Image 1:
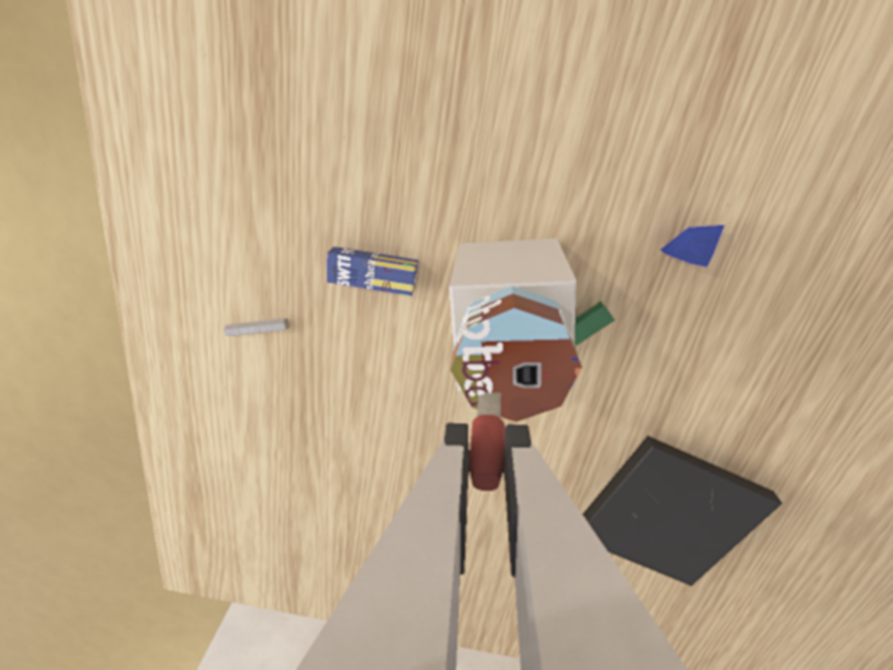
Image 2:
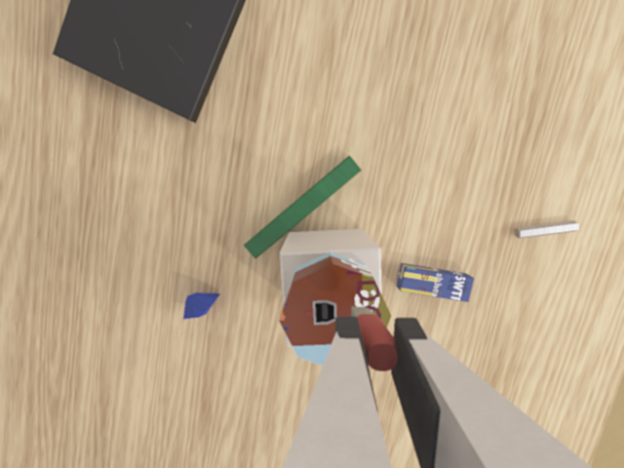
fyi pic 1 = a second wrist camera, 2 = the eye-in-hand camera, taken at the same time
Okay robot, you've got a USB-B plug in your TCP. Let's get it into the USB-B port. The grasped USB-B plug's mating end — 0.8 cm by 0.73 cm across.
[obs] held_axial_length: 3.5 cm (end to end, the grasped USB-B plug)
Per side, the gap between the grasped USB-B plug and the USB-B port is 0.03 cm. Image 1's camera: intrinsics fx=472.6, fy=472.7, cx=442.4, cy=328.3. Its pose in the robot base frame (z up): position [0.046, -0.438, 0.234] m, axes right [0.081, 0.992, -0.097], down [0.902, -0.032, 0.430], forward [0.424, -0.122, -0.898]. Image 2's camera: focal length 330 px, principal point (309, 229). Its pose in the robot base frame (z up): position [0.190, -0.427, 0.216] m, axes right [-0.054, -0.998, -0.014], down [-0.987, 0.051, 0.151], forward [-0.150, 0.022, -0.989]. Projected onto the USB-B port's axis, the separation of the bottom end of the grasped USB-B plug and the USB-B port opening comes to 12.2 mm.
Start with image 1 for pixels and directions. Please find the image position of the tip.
(489, 401)

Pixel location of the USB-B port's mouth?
(526, 375)

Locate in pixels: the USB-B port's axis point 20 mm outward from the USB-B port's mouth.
(530, 407)

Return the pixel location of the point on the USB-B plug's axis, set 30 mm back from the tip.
(486, 468)

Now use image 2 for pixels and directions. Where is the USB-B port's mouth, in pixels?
(324, 312)

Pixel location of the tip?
(361, 316)

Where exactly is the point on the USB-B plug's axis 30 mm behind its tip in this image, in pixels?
(378, 350)

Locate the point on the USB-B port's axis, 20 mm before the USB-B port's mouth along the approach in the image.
(326, 334)

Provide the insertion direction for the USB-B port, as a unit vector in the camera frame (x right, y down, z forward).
[0.01, -0.15, 0.99]

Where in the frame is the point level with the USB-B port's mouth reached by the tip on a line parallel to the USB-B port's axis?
(356, 304)

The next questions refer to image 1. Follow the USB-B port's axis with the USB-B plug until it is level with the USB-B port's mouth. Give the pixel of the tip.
(489, 382)

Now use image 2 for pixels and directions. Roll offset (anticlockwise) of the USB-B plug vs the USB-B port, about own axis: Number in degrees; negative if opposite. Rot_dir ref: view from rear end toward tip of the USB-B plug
-3

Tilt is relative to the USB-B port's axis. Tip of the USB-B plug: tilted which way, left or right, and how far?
3° to the left

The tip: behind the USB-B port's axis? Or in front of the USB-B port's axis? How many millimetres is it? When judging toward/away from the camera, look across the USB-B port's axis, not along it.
In front, 1 mm

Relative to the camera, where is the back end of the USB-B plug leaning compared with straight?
Toward the camera

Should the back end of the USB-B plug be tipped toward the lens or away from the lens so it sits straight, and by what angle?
Away from the lens, 5°

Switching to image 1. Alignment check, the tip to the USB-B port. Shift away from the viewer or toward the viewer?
Toward

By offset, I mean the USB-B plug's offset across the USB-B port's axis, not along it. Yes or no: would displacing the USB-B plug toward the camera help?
Yes
